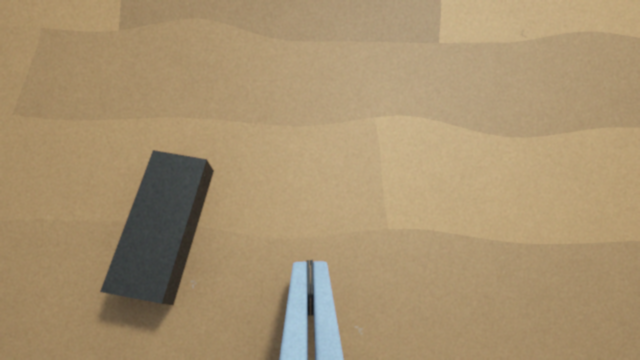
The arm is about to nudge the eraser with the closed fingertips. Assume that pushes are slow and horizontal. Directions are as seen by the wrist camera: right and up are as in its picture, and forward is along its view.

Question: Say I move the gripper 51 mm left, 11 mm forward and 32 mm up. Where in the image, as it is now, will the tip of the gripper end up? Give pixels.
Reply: (185, 185)

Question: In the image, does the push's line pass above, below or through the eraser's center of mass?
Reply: Above it

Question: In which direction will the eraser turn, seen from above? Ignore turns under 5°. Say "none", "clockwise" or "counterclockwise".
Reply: counterclockwise
